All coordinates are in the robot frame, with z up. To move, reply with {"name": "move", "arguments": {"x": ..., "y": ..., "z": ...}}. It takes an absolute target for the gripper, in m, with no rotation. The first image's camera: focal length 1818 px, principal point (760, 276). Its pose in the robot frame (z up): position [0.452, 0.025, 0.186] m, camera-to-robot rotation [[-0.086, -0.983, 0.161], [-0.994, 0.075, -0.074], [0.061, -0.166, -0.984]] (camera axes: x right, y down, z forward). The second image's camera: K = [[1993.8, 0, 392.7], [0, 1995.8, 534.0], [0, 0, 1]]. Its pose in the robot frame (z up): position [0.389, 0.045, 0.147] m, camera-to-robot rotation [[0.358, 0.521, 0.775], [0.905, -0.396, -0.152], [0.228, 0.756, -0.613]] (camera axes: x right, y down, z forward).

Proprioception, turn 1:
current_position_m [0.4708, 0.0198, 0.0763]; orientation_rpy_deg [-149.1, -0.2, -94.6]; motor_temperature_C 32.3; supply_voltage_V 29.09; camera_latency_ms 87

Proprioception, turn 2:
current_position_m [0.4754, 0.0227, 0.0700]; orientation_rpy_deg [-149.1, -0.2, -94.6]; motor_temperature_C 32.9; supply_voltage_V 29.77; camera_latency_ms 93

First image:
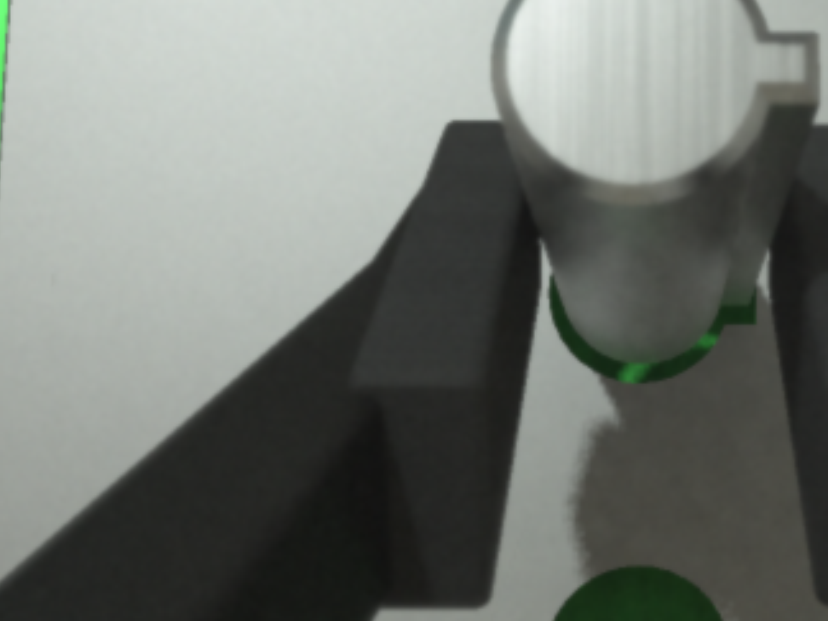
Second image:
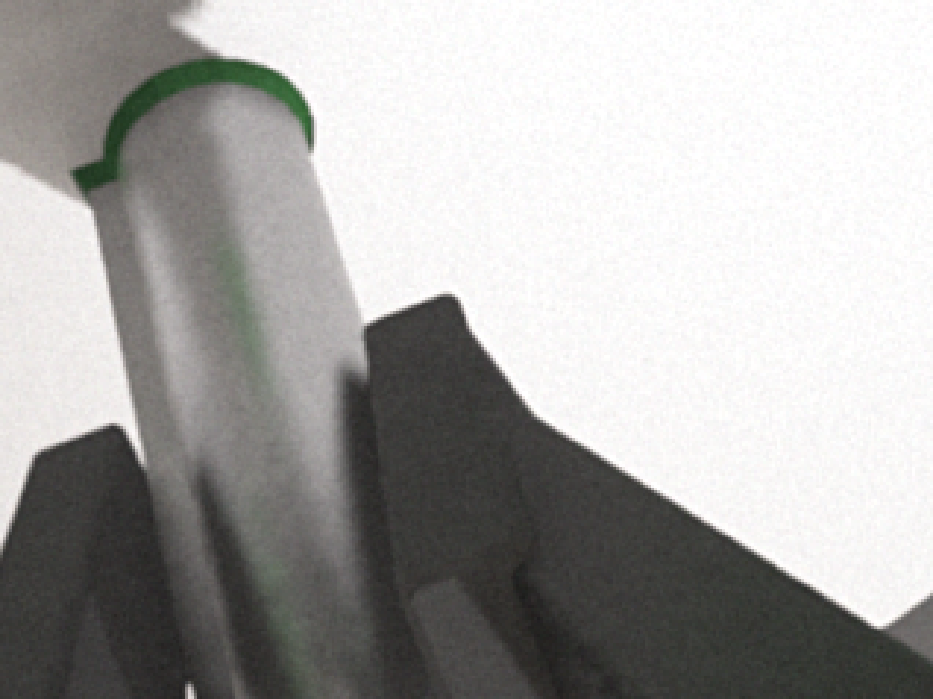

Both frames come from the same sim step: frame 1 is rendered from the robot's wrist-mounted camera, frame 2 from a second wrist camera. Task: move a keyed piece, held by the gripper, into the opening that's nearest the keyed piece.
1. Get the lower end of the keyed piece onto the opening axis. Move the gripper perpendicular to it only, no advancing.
{"name": "move", "arguments": {"x": 0.4748, "y": 0.0229, "z": 0.0700}}

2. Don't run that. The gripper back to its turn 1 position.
{"name": "move", "arguments": {"x": 0.4708, "y": 0.0198, "z": 0.0763}}
